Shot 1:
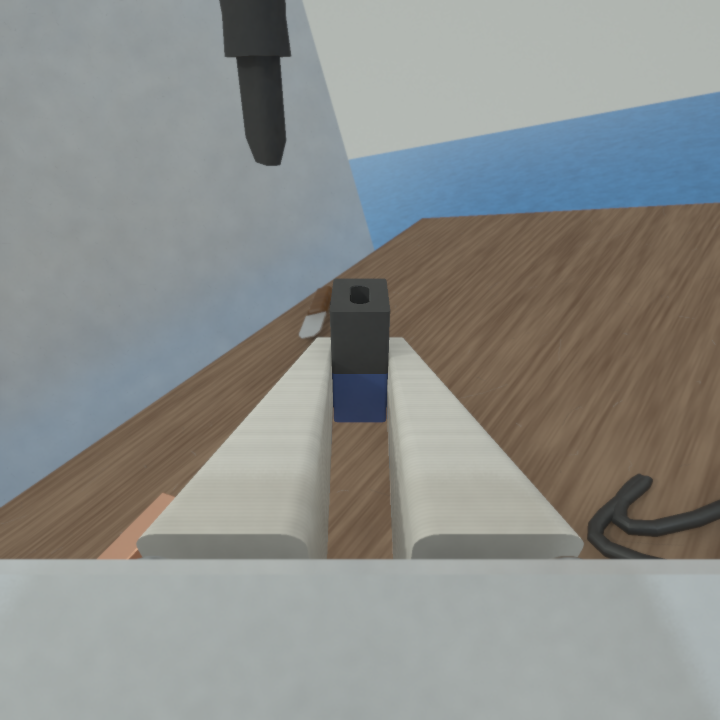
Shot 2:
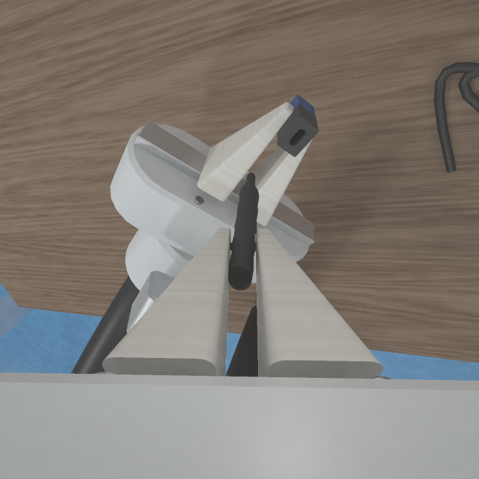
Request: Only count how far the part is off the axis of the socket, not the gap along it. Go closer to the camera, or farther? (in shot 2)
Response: Closer.
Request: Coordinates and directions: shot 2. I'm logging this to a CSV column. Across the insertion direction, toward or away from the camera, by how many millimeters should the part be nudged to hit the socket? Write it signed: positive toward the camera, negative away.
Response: 3
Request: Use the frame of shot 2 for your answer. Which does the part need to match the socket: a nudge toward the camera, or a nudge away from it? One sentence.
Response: It needs a nudge toward the camera.
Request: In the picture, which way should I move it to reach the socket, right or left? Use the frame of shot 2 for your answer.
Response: right
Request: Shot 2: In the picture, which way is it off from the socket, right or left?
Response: left
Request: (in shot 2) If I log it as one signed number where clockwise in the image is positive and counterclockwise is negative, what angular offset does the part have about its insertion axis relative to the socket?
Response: -34.1°
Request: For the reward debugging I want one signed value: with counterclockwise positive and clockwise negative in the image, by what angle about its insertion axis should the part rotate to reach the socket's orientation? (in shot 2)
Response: -34.1°
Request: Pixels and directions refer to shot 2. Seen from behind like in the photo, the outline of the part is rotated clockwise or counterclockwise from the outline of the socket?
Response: counterclockwise
